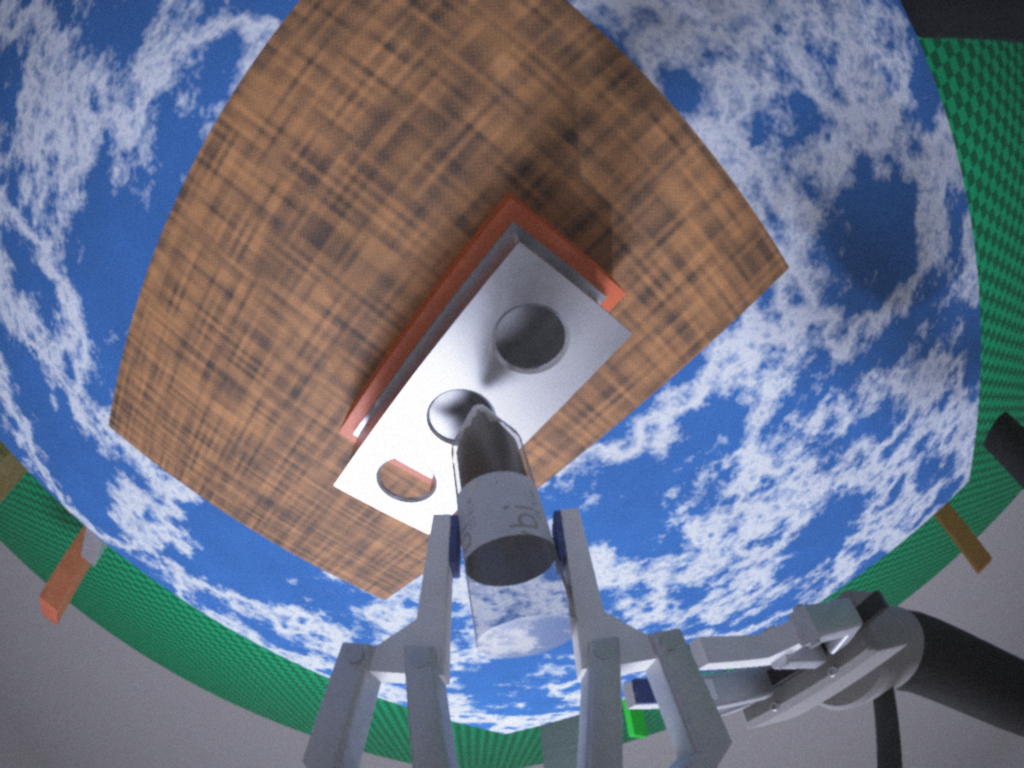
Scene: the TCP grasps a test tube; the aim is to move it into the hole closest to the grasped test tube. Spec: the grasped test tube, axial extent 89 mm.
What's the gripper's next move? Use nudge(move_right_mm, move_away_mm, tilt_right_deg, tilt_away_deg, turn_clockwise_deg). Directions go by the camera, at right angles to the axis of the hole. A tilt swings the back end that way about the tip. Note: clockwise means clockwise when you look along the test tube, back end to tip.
nudge(-6.7, 10.0, -8, -2, 0)
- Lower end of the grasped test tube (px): (478, 411)
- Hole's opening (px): (461, 418)
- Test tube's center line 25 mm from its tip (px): (488, 456)
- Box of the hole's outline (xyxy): [429, 391, 493, 444]
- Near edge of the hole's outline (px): (462, 391)
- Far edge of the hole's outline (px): (460, 444)
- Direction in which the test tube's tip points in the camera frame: [-0.18, -0.54, 0.82]
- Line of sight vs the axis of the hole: 35 degrees
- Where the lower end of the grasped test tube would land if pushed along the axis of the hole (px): (479, 398)
